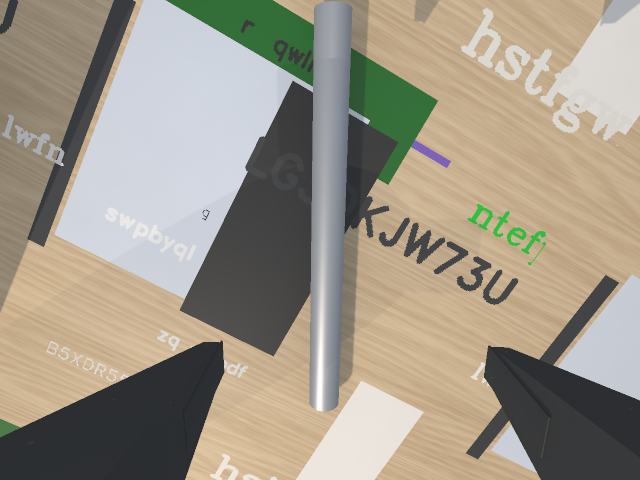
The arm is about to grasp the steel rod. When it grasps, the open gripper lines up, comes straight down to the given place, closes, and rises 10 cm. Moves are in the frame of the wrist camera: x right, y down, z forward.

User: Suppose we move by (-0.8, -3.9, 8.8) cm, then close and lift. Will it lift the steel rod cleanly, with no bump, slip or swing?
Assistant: Yes.

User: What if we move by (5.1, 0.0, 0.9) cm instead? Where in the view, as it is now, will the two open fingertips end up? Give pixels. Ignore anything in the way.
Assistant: (390, 347) and (633, 352)

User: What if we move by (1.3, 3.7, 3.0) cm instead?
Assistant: (279, 429) and (484, 433)

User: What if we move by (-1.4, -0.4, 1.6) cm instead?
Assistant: (195, 329) and (422, 333)

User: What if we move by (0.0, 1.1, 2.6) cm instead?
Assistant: (242, 364) and (453, 368)
